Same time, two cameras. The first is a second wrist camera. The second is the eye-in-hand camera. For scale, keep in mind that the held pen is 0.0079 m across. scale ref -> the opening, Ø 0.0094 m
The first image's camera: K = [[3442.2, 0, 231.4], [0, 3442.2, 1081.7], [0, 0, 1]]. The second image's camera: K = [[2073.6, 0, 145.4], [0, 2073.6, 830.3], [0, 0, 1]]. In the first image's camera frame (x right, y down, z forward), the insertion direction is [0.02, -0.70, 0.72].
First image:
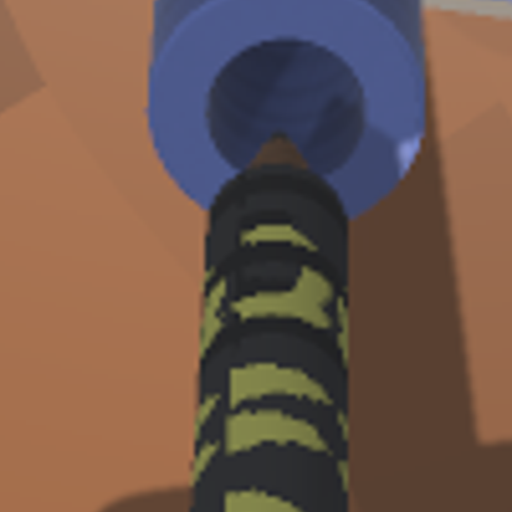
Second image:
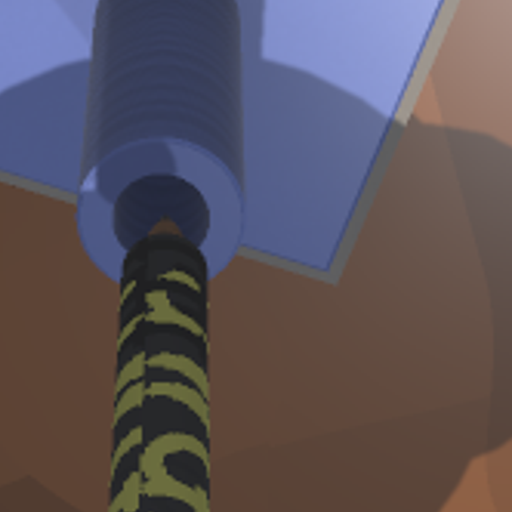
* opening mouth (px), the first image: (286, 113)
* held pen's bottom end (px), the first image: (279, 135)
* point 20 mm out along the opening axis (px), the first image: (282, 297)
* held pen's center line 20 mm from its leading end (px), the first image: (274, 321)
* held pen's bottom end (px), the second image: (165, 218)
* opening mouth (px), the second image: (160, 219)
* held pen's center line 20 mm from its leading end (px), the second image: (163, 328)
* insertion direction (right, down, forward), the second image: [0.02, -0.70, 0.72]
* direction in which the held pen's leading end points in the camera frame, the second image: [0.02, -0.70, 0.72]
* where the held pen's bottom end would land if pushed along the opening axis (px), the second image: (166, 212)
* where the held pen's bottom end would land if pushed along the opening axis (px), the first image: (279, 125)
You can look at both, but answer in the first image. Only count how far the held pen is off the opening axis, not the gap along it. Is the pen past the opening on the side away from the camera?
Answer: Yes
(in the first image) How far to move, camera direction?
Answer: 0.8 mm toward the camera.
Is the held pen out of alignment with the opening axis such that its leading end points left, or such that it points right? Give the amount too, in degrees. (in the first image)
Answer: 0.2° right
